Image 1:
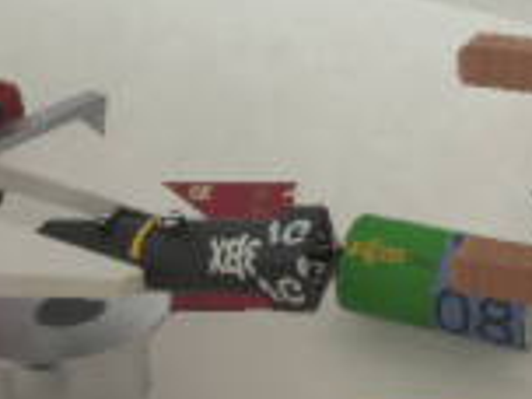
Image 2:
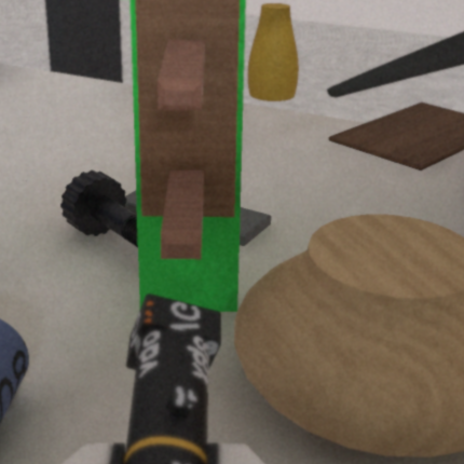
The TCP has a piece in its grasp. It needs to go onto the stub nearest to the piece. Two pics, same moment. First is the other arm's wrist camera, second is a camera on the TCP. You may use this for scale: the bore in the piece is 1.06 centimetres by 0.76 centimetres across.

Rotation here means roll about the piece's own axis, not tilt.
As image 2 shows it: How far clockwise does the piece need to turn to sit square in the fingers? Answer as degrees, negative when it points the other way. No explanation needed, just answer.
-18
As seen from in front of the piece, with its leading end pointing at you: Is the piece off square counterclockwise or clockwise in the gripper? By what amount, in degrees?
Counterclockwise, 18°
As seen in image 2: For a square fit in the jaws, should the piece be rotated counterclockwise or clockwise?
Counterclockwise
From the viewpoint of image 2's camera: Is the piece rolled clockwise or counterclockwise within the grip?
Clockwise
